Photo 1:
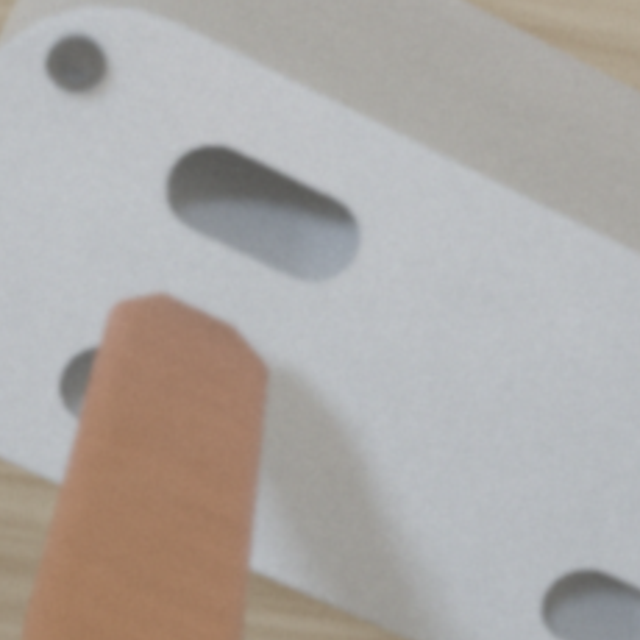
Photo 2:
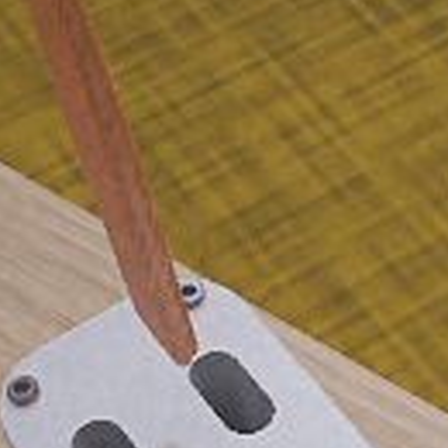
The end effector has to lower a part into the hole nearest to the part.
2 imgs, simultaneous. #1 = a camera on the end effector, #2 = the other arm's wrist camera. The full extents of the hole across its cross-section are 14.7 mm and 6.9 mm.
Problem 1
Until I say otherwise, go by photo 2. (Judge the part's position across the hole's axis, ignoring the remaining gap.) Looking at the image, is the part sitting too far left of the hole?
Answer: Yes
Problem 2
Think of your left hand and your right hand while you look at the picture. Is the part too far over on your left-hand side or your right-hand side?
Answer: It's too far over on the left-hand side.
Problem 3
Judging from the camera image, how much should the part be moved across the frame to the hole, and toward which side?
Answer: 5.4 mm toward the right
